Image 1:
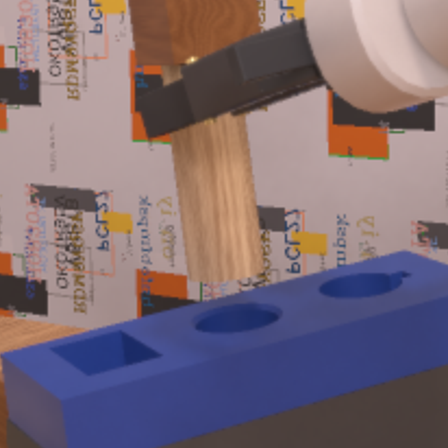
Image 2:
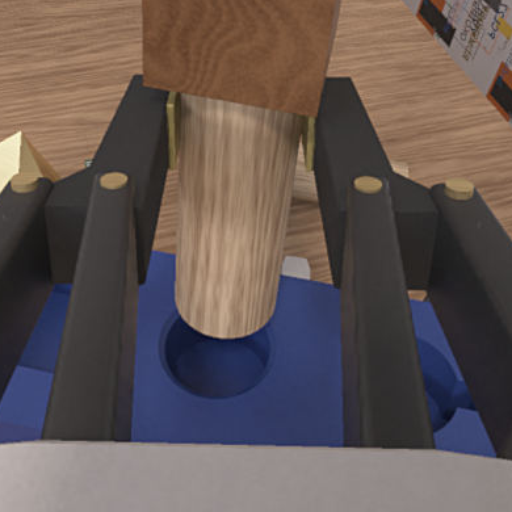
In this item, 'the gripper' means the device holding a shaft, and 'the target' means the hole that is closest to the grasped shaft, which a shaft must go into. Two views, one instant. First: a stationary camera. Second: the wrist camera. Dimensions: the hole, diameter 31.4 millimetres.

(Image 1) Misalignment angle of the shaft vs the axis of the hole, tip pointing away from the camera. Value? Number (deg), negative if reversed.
-6
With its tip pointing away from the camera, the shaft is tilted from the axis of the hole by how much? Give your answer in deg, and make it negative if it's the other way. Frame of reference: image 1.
-6
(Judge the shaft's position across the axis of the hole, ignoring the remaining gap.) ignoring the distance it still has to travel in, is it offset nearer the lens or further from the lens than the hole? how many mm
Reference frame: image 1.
further from the lens, 6 mm
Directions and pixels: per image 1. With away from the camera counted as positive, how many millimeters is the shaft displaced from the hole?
6 mm
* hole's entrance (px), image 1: [236, 317]
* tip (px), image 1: [226, 274]
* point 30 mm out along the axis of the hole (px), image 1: [226, 239]
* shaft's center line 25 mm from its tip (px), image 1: [218, 208]
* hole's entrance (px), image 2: [217, 343]
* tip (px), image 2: [225, 296]
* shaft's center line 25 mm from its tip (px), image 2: [230, 234]
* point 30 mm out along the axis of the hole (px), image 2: [216, 282]
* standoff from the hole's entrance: 15 mm
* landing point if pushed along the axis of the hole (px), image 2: [225, 326]
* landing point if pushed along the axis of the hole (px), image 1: [231, 313]
